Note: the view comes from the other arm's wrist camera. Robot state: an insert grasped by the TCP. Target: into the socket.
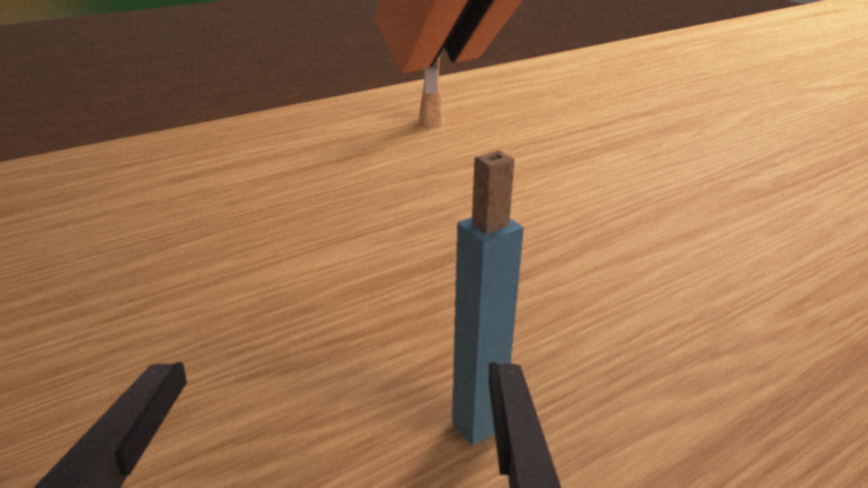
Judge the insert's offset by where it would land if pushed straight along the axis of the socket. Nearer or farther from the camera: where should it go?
nearer
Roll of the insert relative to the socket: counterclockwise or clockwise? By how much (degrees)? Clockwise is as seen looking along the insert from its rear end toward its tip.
Hard to tell from this view: probably between 42° clockwise and 4° clockwise. A closer look or another angle would help.
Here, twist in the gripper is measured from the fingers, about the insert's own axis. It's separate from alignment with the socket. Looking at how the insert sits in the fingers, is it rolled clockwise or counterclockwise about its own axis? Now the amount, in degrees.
Hard to tell from this view: somewhere between 35° clockwise and 3° counterclockwise. I'd look again from closer, or from another side.
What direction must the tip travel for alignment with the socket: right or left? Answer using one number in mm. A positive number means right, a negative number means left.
18.7
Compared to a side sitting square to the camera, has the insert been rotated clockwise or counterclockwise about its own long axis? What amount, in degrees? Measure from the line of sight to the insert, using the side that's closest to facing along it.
Unclear from this view: somewhere between 6° clockwise and 32° counterclockwise. I'd look again from closer, or from another side.
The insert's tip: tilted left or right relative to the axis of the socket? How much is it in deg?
0°
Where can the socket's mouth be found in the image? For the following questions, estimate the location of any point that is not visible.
[494, 157]
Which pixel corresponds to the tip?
[430, 92]
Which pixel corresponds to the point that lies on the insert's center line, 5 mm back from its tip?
[430, 75]
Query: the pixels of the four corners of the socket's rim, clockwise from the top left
[485, 157], [497, 154], [503, 157], [491, 160]
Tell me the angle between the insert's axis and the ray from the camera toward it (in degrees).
70°
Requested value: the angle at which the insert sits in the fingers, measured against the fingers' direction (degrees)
39°
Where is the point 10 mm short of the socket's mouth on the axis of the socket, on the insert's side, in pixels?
[496, 122]
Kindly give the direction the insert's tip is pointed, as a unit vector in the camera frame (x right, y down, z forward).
[-0.01, 0.83, 0.56]
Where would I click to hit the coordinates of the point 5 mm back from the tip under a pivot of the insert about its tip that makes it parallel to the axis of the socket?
[430, 75]
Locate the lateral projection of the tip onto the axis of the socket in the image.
[496, 127]
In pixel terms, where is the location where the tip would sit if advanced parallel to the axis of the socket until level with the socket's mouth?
[430, 119]
